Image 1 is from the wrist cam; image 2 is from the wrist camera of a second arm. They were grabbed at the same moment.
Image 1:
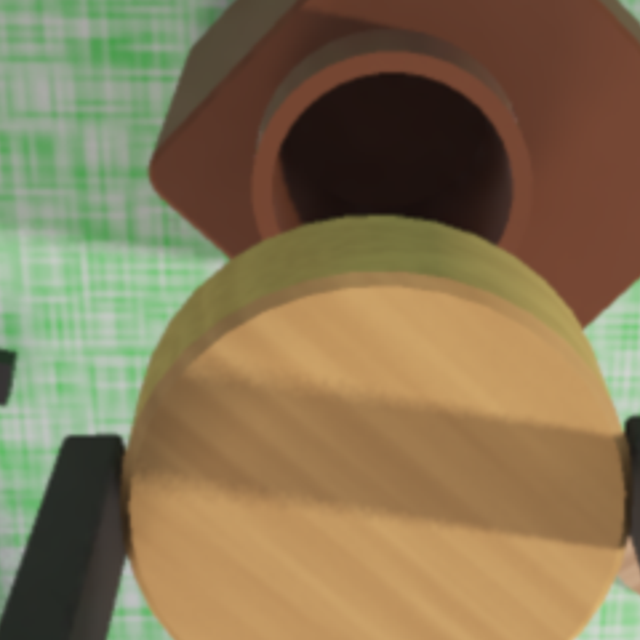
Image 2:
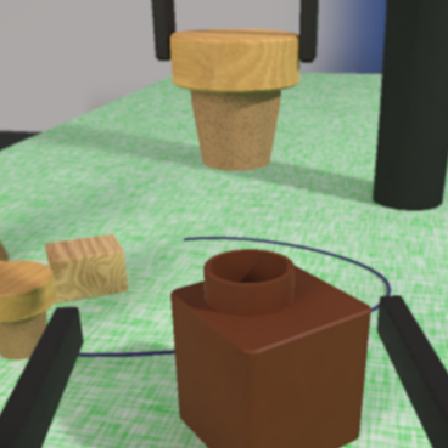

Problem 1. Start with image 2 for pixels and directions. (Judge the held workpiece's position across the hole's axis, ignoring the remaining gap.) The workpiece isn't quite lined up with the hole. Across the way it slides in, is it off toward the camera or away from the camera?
toward
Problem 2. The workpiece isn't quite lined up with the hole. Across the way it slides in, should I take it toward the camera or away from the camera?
away
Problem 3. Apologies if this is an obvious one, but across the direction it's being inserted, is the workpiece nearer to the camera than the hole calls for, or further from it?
nearer
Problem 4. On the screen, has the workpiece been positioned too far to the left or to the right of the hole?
It has been positioned too far to the left.
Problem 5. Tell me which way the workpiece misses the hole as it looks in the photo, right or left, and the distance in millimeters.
Left, 4.5 millimeters
